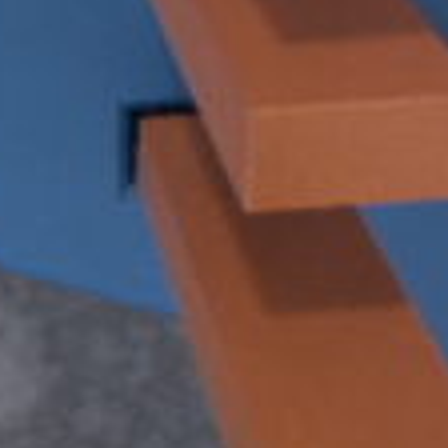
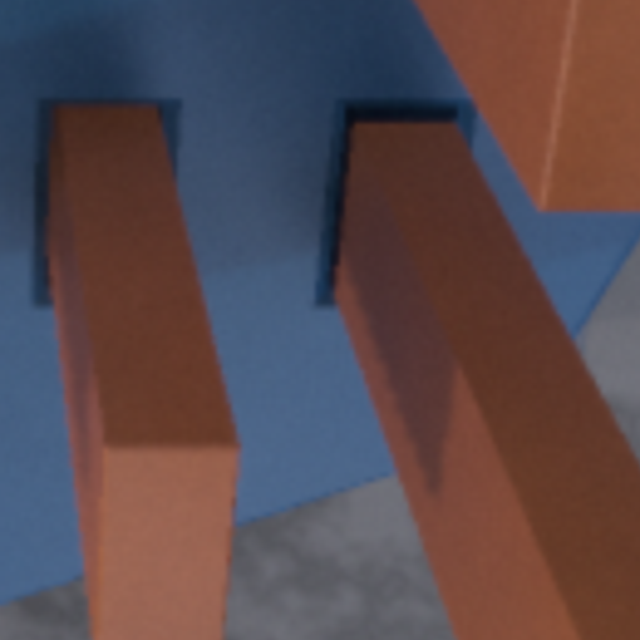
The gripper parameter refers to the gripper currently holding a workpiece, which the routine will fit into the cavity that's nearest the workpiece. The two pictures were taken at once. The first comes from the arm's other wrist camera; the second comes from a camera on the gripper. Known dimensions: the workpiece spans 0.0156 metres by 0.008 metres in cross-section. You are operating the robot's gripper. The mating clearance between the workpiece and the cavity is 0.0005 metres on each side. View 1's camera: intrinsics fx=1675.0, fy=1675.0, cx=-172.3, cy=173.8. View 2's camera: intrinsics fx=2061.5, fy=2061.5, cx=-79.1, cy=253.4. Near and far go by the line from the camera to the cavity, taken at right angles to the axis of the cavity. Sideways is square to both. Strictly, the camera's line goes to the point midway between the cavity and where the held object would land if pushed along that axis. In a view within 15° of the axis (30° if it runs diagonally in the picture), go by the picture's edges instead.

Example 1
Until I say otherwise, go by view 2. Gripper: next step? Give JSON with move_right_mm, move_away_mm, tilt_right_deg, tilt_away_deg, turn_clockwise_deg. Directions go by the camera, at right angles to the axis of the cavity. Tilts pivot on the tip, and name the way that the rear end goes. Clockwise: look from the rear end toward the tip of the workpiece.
{"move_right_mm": 0.2, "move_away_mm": 0.3, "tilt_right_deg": 0, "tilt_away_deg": 0, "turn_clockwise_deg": 0}
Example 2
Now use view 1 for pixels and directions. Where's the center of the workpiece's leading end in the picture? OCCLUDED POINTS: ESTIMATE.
(217, 148)
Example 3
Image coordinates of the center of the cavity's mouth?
(214, 146)
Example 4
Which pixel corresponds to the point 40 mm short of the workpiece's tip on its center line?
(320, 381)
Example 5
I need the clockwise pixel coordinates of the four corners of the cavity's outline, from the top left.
(130, 112), (300, 99), (295, 179), (130, 191)
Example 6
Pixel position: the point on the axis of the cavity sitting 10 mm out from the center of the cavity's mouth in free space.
(235, 194)
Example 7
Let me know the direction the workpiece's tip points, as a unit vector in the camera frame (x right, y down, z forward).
[0.01, -0.47, 0.88]
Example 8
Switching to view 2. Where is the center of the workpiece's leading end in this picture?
(393, 211)
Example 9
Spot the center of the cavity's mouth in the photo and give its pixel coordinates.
(393, 206)
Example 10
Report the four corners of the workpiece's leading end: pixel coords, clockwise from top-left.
(353, 122), (455, 122), (431, 296), (334, 296)
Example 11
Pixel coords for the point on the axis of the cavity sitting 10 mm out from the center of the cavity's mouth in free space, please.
(420, 265)
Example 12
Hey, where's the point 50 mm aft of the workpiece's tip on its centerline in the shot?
(562, 598)
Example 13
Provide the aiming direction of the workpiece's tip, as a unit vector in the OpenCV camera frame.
[0.00, -0.47, 0.88]
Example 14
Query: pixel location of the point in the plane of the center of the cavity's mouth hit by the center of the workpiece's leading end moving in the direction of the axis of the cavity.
(390, 204)
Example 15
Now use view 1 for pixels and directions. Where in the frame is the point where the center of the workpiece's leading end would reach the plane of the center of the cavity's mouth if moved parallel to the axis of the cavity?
(215, 143)
